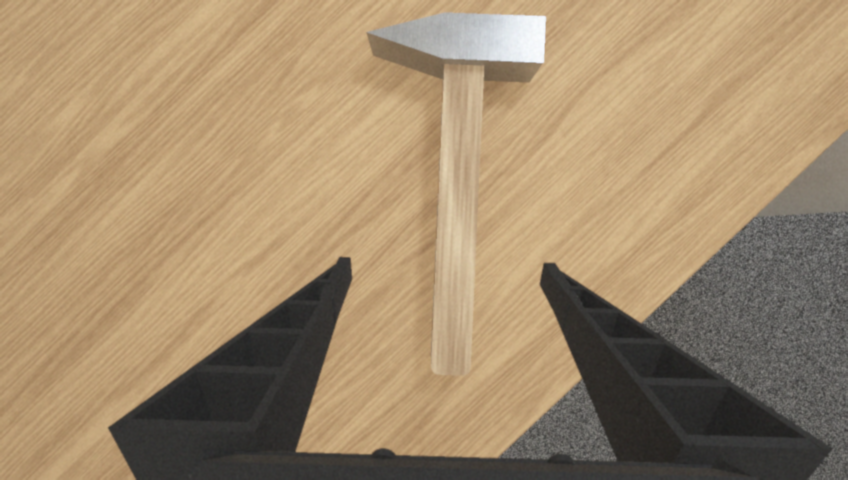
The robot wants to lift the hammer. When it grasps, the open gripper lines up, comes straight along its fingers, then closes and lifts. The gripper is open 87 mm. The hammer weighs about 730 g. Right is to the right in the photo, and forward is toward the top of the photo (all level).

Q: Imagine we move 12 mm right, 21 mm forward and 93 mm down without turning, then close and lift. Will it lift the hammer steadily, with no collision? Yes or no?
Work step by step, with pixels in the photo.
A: Open fingertips: (394, 228) and (514, 231)
Their height above the table: 8 mm
Way in: clear.
The fingers overlap it by 18 mm from their tips.
Width at the pads: 27 mm
Once gripped, the pads press on it head-on.
Weight: about 730 g
Center of mass: (468, 67)
That's more twist than the pads can resist.
Answer: No

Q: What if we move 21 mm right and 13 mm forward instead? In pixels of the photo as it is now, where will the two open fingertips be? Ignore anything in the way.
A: (396, 239) and (585, 244)

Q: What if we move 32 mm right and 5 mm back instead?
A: (422, 278) and (611, 283)
